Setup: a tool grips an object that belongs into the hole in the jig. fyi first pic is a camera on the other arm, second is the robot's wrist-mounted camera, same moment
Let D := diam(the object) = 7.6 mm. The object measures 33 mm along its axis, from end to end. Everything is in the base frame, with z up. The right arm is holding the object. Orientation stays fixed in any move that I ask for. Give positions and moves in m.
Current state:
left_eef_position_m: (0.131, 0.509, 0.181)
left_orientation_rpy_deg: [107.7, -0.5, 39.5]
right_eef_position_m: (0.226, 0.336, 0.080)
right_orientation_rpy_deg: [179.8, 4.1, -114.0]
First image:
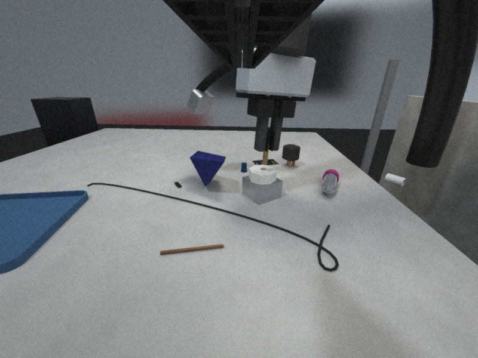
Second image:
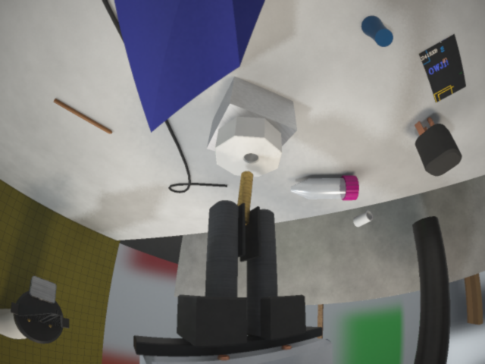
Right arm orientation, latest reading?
[179.8, 4.1, -114.0]
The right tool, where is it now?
(0.226, 0.336, 0.080)
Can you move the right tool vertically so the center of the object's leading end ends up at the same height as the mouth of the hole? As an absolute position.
(0.226, 0.336, 0.071)
